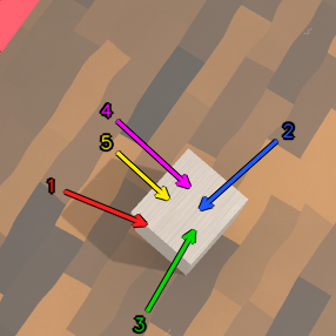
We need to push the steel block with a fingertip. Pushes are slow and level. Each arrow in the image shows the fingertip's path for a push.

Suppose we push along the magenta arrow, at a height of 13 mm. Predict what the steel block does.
It slides, and turns clockwise by about 30° (seen from above).
